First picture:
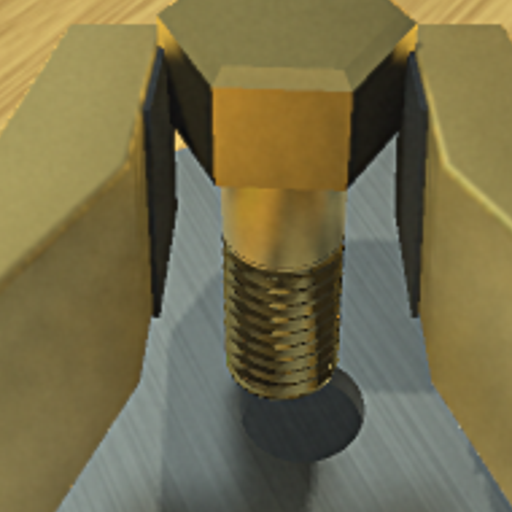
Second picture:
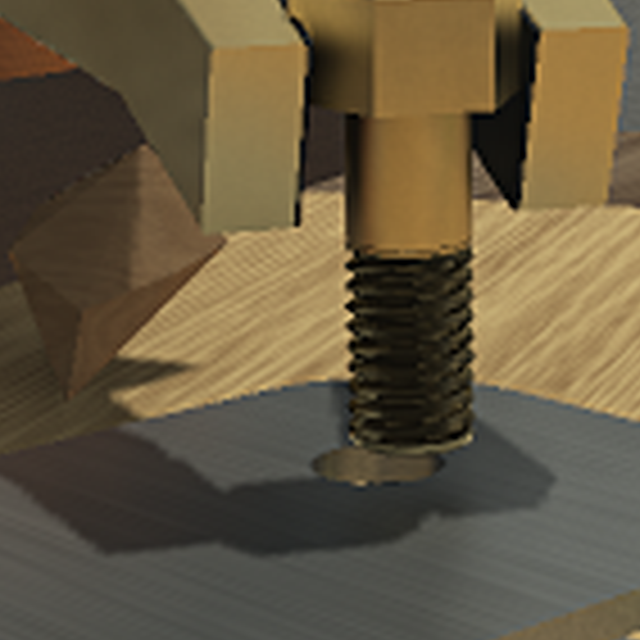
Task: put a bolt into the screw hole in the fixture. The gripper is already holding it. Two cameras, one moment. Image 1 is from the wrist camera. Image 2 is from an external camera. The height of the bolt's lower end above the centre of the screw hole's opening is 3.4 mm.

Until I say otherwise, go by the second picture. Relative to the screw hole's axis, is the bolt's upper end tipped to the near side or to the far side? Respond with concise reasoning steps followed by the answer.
If it were straight, the bolt would be seen about 74° from end-on
It's seen about 71° from end-on
Its upper end leans 74 - 71 = 3° to the near side, so its tip points to the far side
Final answer: Near side

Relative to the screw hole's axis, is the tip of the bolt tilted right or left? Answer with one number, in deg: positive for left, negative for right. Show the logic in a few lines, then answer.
Tip at [411, 437]
30 mm back along its center line: [408, 120]
If it were straight, that would be at [405, 117]
The difference has a component of 2.3 px right
At about 11.06 px/mm, that's 2.3 / 11.06 = 0.2 mm
Its upper end leans asin(0.2 / 30) = 0° that way
Final answer: 0

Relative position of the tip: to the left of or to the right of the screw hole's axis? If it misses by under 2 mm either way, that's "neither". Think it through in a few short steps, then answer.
Tip at [411, 437], screw hole at [378, 463]
Gap along the axis ≈ 3.4 mm
Pushed straight in, it lands at [412, 472]
Its miss has a component of 33.9 px right
Scale that way ≈ 10.71 px/mm
Offset = 33.9 / 10.71 = 3.2 mm
Final answer: Right

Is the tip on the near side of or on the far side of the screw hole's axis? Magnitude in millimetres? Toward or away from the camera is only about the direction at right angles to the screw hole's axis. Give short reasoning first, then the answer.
The second picture: tip at [411, 437], screw hole at [378, 463]
The first picture: tip at [281, 357], screw hole at [302, 408]
Let g be the gap along the axis, d the offset away from the second picture's camera, and s the offset to the right in the second picture
s ≈ 3.2 mm
In the second picture it looks 2.4 mm out along the axis: 0.96 g + 0.28 d = 2.4
In the first picture it looks 5.0 mm out along the axis: 0.57 g - 0.79 d + 0.21 s = 5.0
Solving: g = 3.4 mm, d = -3.0 mm
Final answer: 3.0 mm to the near side
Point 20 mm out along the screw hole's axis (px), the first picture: [305, 281]
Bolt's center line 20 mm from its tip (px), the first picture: [283, 218]
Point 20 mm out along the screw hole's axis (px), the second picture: [373, 255]
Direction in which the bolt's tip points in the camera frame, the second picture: [0.02, 0.98, 0.21]
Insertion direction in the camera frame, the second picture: [0.02, 0.99, 0.16]
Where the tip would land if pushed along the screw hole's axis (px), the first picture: [281, 377]

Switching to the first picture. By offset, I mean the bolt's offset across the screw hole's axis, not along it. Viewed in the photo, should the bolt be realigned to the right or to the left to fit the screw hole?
Right

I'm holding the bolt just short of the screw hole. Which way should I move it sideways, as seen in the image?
Right.
